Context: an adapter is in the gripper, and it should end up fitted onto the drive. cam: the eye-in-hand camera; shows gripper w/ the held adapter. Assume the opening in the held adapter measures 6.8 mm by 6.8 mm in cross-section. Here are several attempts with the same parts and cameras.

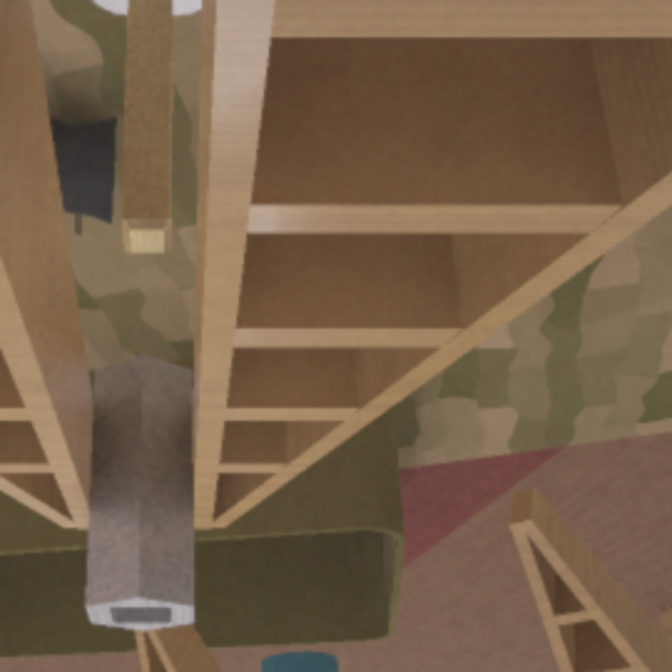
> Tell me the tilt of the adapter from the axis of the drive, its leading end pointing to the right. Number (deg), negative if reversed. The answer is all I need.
0.0
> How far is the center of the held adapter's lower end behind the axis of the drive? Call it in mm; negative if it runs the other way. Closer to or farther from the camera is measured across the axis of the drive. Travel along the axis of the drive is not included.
0

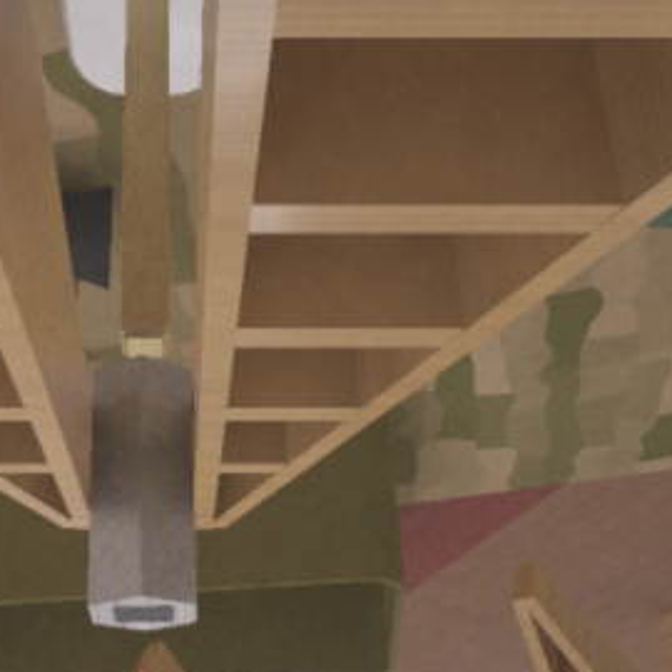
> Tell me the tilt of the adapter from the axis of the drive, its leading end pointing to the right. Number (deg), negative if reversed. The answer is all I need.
-0.5
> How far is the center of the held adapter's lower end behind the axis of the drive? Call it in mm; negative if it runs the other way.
-4

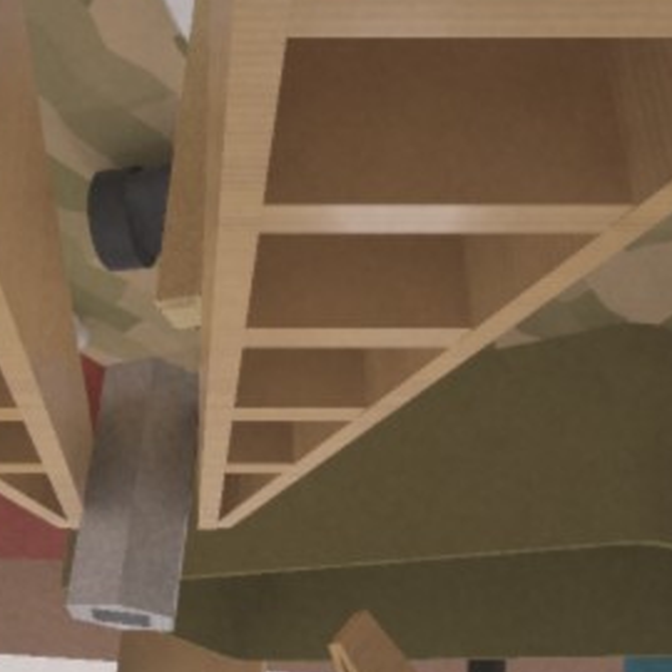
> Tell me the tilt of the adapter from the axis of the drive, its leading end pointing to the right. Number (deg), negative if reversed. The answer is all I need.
1.2
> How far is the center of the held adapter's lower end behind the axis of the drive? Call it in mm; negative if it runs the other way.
-4

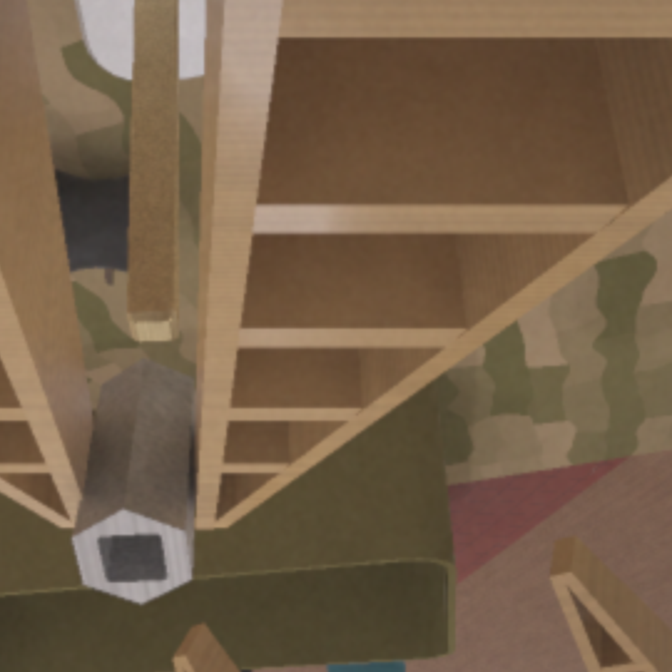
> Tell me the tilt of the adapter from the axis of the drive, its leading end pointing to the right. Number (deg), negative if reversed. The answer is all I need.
3.2
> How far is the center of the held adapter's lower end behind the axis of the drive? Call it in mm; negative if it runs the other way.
2

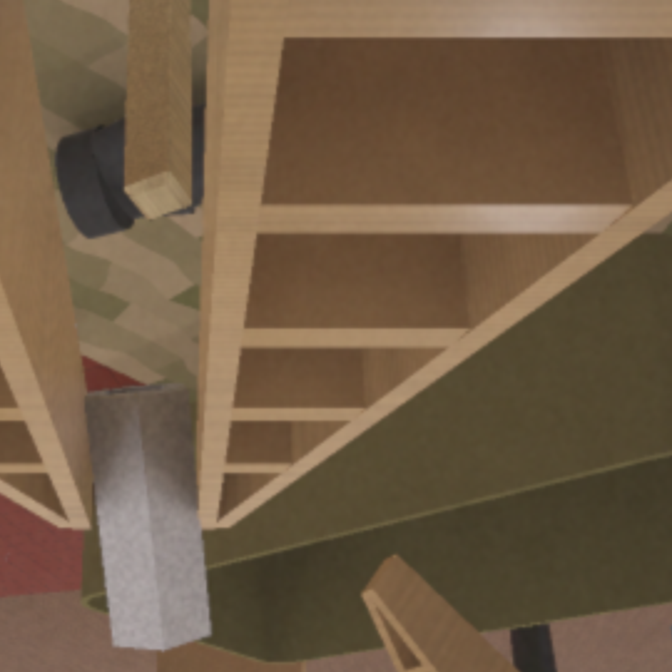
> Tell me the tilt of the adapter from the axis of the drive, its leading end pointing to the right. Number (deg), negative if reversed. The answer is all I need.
-6.9
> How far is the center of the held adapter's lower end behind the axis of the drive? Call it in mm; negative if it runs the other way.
2

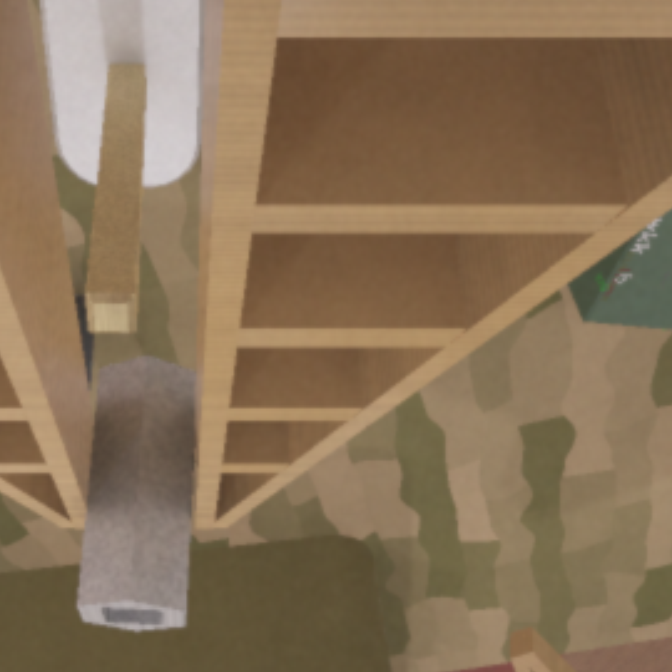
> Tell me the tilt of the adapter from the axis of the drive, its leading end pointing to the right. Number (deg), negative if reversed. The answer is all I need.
1.6
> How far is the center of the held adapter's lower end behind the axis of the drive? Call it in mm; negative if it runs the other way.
1

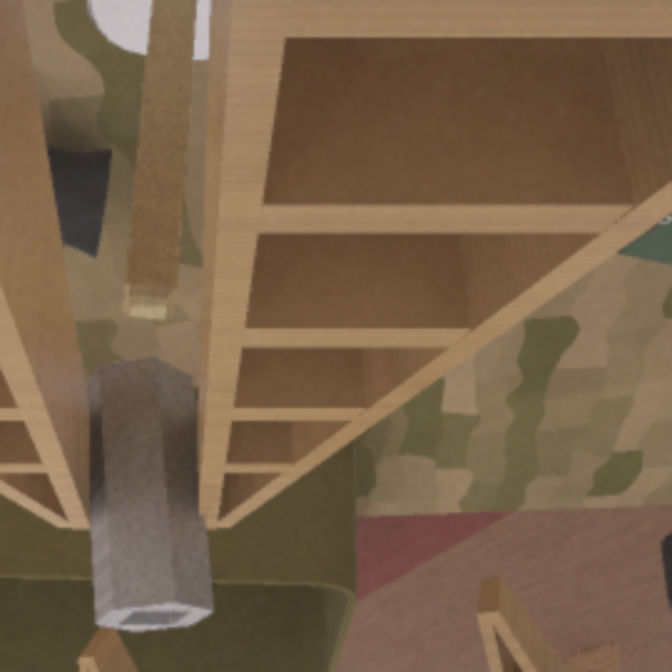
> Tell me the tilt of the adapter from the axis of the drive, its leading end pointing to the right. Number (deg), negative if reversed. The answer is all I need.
-8.1
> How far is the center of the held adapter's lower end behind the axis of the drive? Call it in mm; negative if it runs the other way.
2

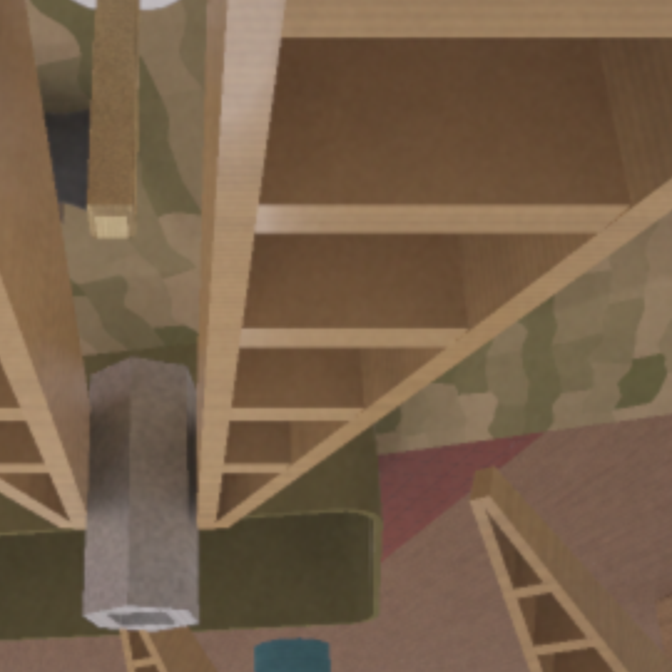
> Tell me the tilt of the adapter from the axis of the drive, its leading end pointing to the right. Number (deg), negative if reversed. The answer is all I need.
-0.3
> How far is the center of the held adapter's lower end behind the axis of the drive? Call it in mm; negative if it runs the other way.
-6
